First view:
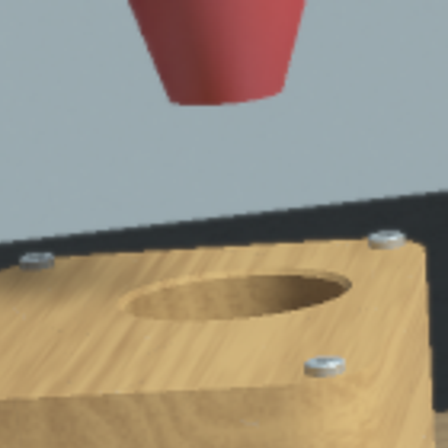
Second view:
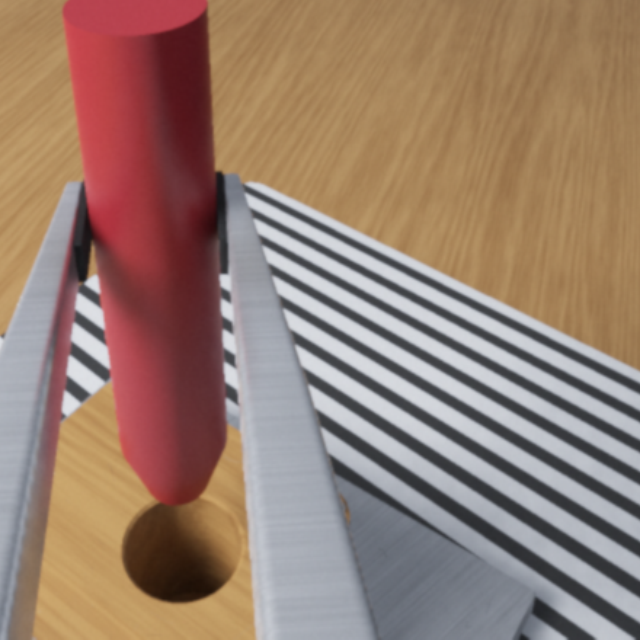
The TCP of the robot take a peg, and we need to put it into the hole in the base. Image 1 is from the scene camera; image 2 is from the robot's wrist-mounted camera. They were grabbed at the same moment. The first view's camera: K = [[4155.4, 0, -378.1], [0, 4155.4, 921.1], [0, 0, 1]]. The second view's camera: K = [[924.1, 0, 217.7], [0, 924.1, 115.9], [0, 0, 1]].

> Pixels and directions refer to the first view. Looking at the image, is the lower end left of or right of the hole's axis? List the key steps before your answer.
Lower end at (225, 94), hole at (233, 293)
Gap along the axis ≈ 25.5 mm
Pushed straight in, it lands at (238, 292)
Its miss has a component of 5.1 px right
Scale that way ≈ 7.83 px/mm
Offset = 5.1 / 7.83 = 0.7 mm
Answer: Right
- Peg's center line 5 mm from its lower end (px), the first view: (223, 55)
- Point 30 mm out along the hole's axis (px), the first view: (218, 60)
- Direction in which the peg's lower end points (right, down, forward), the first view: [0.12, 0.93, 0.34]
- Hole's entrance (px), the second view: (183, 544)
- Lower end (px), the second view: (177, 478)
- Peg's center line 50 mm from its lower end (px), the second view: (162, 312)
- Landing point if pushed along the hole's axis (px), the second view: (184, 548)
